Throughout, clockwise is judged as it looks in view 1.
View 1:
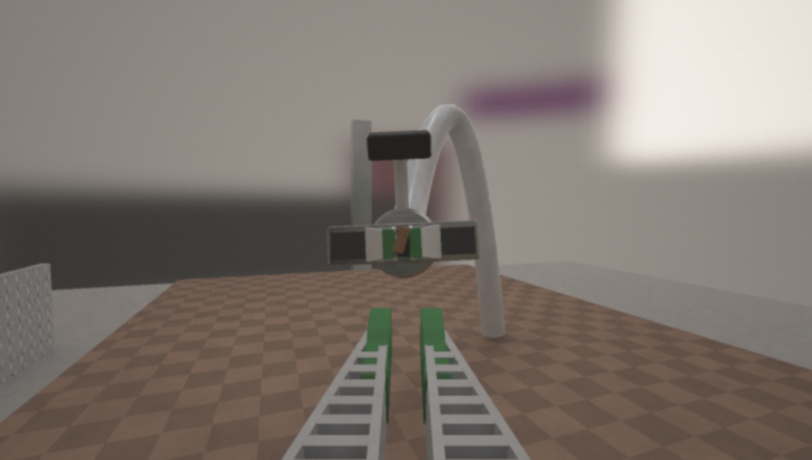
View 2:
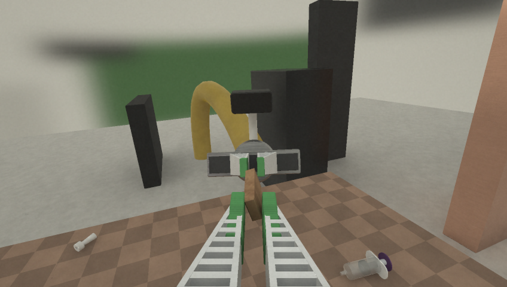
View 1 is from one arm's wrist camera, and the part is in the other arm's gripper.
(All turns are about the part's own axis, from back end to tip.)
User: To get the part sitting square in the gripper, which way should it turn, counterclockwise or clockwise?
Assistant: Counterclockwise
